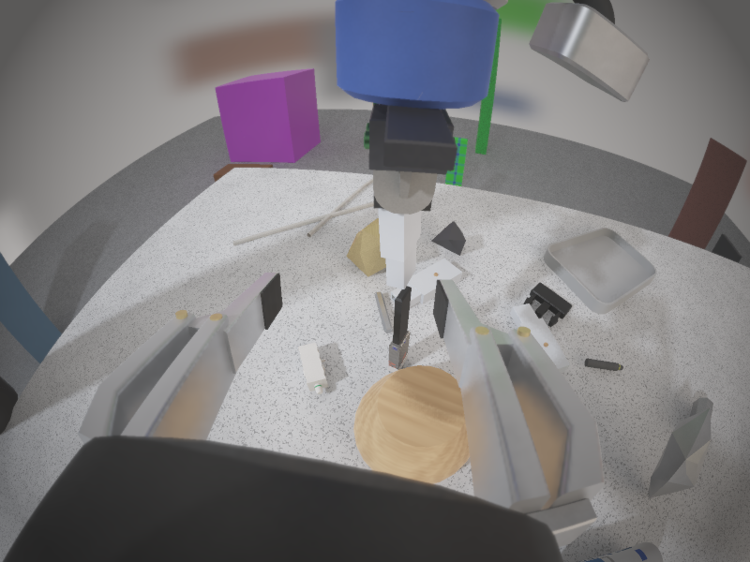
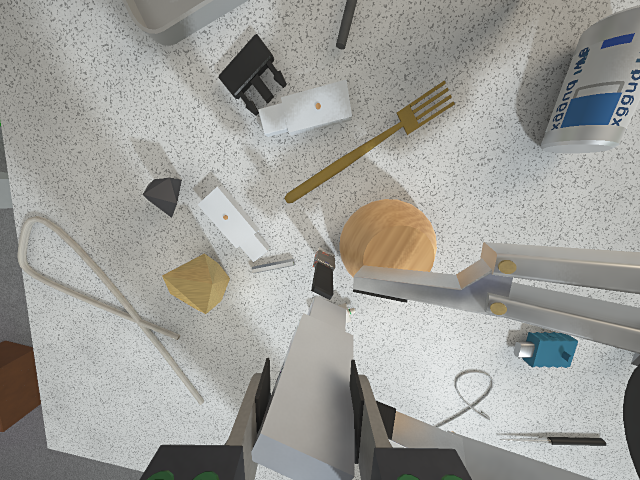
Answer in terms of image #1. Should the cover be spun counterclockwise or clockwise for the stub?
Clockwise
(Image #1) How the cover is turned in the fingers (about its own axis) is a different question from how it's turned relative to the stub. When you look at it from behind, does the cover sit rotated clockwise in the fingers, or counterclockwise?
clockwise
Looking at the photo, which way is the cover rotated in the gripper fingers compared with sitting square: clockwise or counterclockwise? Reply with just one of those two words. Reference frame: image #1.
clockwise
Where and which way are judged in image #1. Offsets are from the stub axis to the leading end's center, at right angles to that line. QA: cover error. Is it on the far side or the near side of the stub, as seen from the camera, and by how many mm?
Near side, 3 mm
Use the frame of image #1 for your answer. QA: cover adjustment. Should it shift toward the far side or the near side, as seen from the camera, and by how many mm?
Far side, 3 mm
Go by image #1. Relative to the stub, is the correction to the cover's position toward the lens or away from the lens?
Away from the lens
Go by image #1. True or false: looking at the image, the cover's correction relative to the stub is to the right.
True
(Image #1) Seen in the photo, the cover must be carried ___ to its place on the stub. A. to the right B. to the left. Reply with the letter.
A
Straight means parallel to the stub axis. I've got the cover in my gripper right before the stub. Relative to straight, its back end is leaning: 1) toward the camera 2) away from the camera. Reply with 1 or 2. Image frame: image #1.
2
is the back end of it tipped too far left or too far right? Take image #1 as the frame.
left
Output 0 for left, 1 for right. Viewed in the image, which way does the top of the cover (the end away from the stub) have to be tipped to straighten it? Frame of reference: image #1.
1
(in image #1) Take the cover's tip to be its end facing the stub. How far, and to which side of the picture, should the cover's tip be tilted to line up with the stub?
3° to the left
